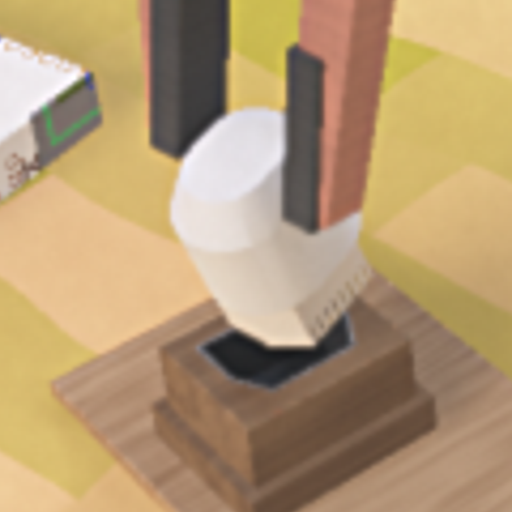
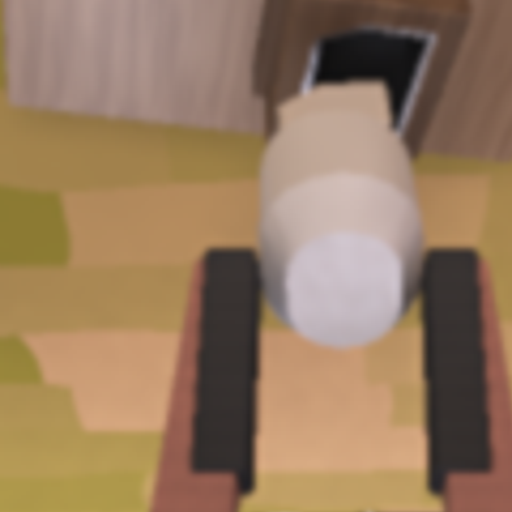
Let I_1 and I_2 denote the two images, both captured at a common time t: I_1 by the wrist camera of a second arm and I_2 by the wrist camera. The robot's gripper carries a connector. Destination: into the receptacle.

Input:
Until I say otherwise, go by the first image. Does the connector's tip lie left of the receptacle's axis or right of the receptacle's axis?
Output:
Right

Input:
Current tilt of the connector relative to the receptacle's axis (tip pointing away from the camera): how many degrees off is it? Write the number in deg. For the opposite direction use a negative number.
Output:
10

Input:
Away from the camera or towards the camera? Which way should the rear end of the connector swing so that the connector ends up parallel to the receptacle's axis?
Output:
Away

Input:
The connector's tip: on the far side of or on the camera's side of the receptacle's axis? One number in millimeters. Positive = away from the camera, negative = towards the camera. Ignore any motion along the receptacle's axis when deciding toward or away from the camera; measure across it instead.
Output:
-2

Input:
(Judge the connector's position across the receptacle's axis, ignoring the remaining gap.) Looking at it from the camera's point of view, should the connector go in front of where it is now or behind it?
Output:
behind

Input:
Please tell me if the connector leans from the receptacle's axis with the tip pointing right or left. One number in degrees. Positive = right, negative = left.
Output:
13

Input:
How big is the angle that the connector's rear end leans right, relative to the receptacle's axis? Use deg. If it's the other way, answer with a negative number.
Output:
-13

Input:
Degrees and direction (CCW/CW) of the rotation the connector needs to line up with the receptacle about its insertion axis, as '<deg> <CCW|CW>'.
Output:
12 CW

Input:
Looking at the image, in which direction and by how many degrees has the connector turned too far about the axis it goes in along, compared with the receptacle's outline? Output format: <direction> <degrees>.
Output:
counterclockwise 12

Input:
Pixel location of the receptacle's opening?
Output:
(284, 341)

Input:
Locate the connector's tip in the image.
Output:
(308, 293)

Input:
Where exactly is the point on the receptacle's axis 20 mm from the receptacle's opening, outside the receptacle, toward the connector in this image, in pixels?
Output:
(270, 239)

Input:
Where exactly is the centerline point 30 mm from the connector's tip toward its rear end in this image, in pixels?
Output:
(242, 166)

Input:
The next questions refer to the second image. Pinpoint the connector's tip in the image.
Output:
(332, 148)

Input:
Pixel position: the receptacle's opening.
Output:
(362, 84)

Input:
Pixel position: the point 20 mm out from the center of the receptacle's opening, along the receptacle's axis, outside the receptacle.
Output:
(368, 189)

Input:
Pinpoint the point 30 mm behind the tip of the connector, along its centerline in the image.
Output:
(343, 277)

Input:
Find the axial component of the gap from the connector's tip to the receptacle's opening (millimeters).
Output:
11 mm

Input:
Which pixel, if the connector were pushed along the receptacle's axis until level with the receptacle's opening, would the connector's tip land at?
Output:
(330, 94)

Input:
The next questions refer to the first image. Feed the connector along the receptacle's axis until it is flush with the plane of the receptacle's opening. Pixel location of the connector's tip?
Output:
(315, 347)
